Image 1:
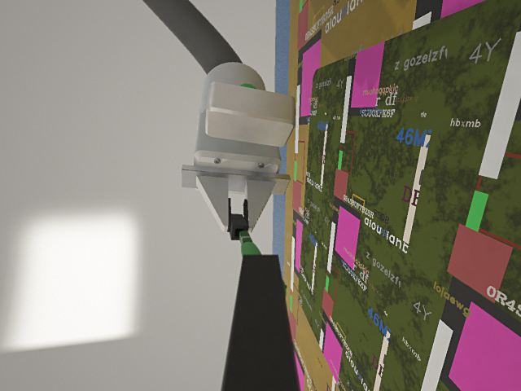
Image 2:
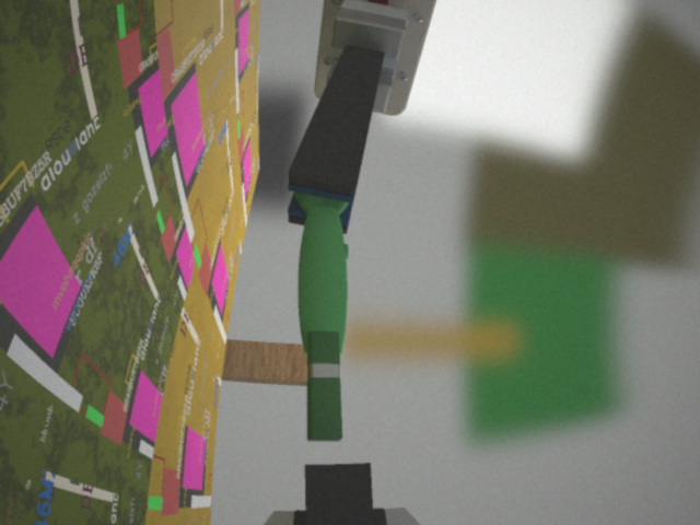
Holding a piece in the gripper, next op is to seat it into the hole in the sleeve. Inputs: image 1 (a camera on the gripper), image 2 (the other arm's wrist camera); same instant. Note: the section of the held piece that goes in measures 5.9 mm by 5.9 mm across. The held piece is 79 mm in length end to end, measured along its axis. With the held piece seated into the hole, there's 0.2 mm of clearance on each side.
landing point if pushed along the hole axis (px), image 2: [324, 465]
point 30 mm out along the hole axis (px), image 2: [333, 308]
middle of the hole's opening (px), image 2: [337, 464]
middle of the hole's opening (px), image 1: [239, 233]
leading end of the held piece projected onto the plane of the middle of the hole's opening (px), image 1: [242, 233]
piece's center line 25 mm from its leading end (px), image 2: [322, 310]
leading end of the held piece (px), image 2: [324, 440]
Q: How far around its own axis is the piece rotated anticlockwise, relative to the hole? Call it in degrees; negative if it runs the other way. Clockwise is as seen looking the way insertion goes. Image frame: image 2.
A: 6
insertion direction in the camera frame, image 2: [0.04, 0.83, -0.56]
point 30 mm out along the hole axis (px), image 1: [245, 250]
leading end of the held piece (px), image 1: [243, 235]
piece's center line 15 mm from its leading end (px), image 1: [246, 243]
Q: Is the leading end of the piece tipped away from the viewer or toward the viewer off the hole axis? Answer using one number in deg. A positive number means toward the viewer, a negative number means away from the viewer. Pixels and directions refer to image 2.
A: 0
